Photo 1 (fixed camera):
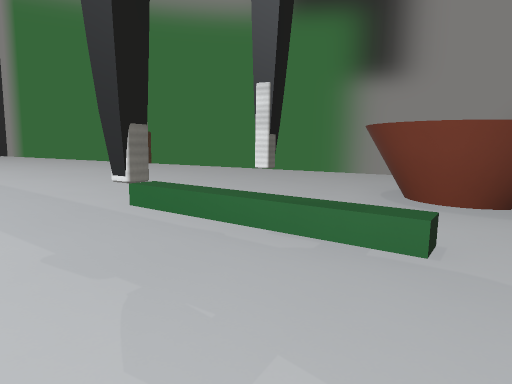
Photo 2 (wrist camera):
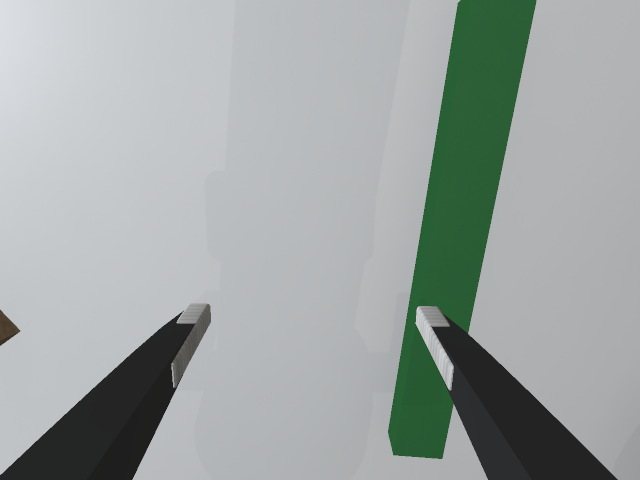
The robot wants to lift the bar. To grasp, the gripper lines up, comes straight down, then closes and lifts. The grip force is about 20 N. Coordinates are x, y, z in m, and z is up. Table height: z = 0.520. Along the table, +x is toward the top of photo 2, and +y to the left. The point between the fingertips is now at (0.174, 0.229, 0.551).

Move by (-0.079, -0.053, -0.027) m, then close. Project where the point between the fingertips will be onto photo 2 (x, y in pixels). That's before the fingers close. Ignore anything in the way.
(430, 446)

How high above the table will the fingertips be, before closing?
0.004 m

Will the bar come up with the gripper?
No.
